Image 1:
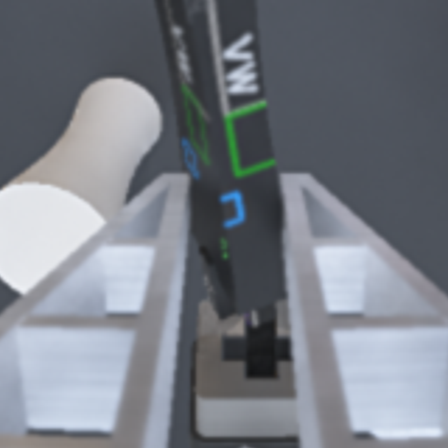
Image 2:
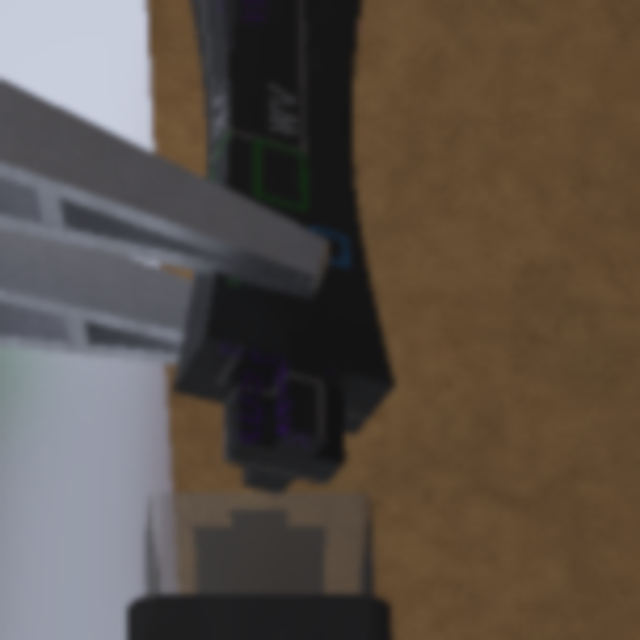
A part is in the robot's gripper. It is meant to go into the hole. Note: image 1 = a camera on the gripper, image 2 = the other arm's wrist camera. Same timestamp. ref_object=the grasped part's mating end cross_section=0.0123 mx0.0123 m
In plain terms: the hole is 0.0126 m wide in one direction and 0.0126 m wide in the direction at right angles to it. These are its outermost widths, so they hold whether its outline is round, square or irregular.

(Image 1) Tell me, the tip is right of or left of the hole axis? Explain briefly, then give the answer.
Tip at (249, 298), hole at (261, 347)
Gap along the axis ≈ 9.4 mm
Pushed straight in, it lands at (248, 335)
Its miss has a component of 12.4 px left
Scale that way ≈ 5.96 px/mm
Offset = 12.4 / 5.96 = 2.1 mm
So: left

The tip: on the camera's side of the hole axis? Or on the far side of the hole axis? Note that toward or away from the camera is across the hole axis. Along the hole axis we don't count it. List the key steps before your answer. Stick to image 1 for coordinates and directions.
Image 1: tip at (249, 298), hole at (261, 347)
Image 2: tip at (284, 464), hole at (259, 538)
Let g be the gap along the axis, d the offset away from image 1's camera, and s the offset to the right in image 1
s ≈ -2.1 mm
In image 1 it looks 7.9 mm out along the axis: 0.63 g + 0.77 d + 0.01 s = 7.9
In image 2 it looks 7.8 mm out along the axis: 0.91 g + 0.01 d + 0.4 s = 7.8
Solving: g = 9.5 mm, d = 2.5 mm
So: far side

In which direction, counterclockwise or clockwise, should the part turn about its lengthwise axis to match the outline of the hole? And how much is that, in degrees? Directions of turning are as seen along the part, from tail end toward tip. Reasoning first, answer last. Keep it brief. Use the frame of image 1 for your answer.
Across its tip, its midline runs from (216, 311) to (282, 285)
Matched to the hole, that would run from (213, 301) to (285, 295)
So it's rolled about 23° counterclockwise
So: clockwise, 23 deg

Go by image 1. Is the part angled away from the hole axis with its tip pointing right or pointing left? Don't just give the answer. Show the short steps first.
Tip at (249, 298)
50 mm back along its center line: (207, 38)
If it were straight, that would be at (252, 35)
The difference has a component of 44.8 px left
At about 7.74 px/mm, that's 44.8 / 7.74 = 5.8 mm
Its tail end leans asin(5.8 / 50) = 7° that way, so its tip points right
So: right

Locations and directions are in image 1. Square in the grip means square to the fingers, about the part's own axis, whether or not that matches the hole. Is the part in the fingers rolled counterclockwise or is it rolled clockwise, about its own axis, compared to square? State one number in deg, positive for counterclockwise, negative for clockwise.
23
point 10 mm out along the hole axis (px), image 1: (262, 308)
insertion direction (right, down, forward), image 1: [0.01, 0.81, 0.59]
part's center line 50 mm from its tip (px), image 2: (279, 134)
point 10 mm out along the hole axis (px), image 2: (259, 450)
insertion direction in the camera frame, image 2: [0.00, 0.92, -0.39]
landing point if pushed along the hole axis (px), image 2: (285, 546)
